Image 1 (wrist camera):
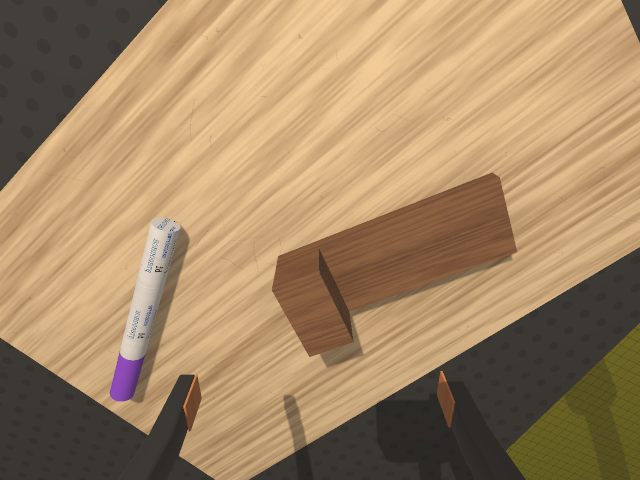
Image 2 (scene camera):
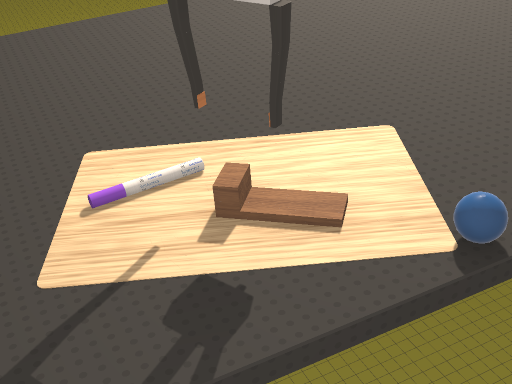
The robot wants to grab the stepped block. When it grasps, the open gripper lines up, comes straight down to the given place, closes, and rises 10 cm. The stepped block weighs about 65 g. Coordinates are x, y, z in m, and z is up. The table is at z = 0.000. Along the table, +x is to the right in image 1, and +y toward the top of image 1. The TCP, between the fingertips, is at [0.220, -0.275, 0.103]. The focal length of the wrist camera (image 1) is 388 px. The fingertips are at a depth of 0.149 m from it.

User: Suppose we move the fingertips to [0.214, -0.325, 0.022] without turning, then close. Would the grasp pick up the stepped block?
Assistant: No.
